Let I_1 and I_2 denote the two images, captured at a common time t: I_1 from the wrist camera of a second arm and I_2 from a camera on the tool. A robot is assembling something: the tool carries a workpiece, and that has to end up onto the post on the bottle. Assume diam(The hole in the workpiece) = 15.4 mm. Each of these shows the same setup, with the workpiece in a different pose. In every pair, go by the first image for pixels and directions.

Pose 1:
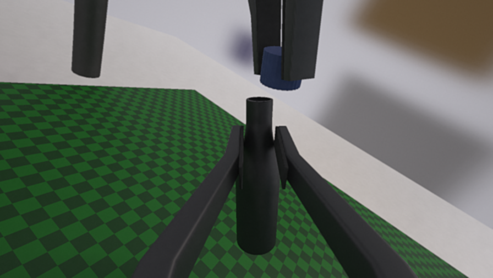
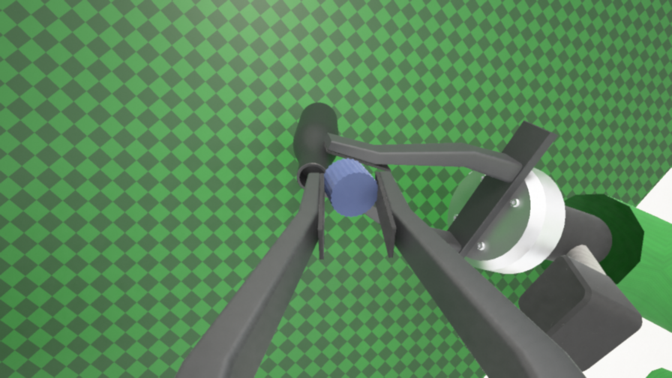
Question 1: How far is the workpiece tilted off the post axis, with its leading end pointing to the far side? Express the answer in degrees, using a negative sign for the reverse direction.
12.4
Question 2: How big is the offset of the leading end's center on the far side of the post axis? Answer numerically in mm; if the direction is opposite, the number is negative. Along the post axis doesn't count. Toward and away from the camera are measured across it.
-10.9
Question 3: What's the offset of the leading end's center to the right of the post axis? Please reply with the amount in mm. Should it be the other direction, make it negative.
10.0
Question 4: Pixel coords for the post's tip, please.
[259, 99]
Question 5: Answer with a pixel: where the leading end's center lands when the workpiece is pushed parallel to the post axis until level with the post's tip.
[278, 103]

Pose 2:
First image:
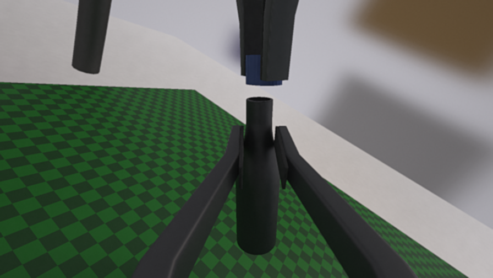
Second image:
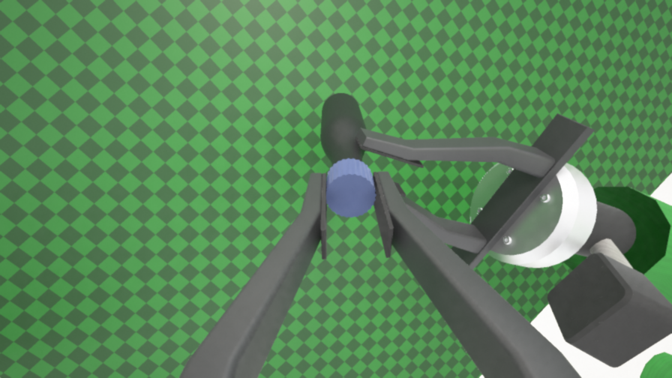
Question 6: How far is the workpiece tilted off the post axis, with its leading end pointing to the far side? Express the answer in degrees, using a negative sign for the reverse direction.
-2.4
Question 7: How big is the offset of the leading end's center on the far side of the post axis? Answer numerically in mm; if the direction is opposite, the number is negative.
1.2
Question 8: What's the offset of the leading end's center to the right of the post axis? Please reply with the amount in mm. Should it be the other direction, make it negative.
2.0
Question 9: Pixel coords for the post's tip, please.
[259, 99]
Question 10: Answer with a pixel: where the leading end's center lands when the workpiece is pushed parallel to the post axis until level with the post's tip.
[263, 98]
